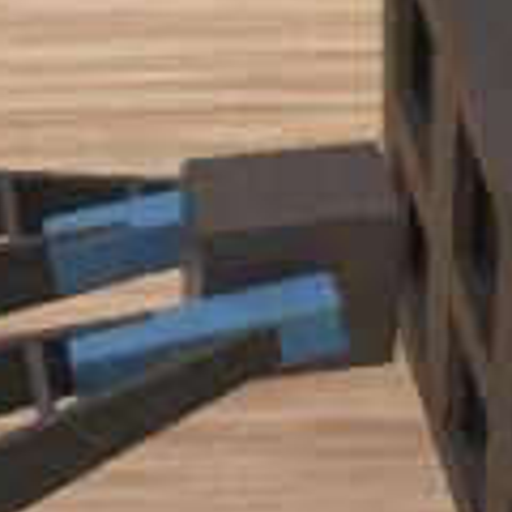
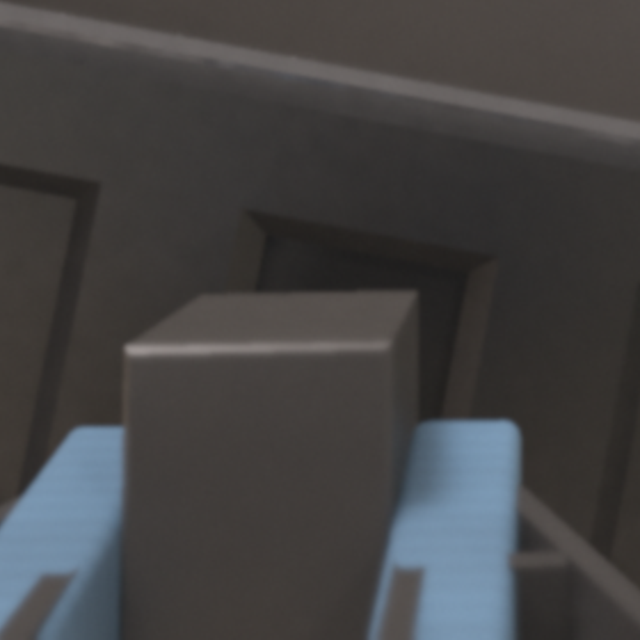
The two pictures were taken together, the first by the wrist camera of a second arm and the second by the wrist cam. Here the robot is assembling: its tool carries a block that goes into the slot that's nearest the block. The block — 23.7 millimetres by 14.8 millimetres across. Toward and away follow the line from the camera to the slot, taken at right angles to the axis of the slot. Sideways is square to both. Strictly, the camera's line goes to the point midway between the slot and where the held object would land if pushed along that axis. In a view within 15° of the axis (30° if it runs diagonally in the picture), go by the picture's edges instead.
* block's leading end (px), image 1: (385, 252)
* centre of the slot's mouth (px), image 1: (474, 238)
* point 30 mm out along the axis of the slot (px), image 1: (237, 282)
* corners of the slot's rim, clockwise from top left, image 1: (460, 126), (495, 220), (488, 347), (455, 253)
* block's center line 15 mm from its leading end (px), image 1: (266, 265)
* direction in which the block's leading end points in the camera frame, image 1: [0.98, -0.09, 0.19]
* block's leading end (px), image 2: (309, 470)
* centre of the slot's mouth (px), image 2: (333, 422)
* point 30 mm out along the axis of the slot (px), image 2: (276, 574)
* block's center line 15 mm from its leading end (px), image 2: (279, 525)
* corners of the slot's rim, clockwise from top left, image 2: (262, 239), (468, 278), (405, 606), (197, 568)
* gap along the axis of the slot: 11.3 mm
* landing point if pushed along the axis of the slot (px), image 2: (328, 422)
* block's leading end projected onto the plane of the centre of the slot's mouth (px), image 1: (473, 236)

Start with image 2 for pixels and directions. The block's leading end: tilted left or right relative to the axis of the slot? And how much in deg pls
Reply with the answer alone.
right, 2°

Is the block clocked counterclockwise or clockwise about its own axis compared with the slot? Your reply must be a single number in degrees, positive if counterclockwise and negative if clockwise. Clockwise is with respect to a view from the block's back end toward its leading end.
11

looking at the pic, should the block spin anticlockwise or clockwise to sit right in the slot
clockwise

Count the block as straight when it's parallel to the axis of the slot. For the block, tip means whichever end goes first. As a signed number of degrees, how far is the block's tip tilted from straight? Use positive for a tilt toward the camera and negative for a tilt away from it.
-5°

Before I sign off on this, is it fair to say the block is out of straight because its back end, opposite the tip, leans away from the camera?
No
